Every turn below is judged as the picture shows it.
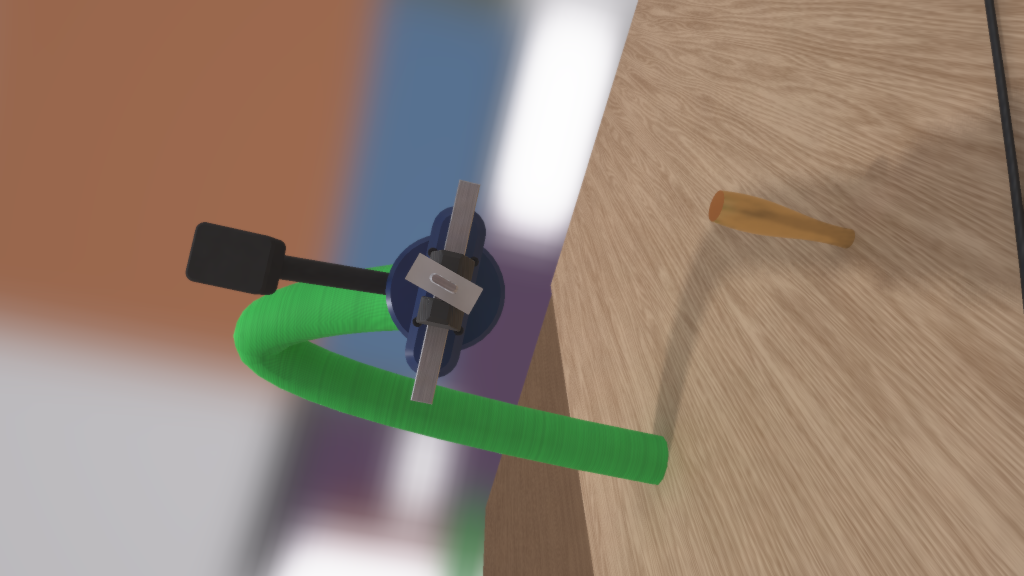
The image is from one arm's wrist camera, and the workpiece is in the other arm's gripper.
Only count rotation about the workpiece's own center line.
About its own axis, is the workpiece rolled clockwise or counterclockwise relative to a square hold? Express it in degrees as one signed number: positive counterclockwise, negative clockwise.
-17

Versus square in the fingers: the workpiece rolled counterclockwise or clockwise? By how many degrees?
clockwise, 17°
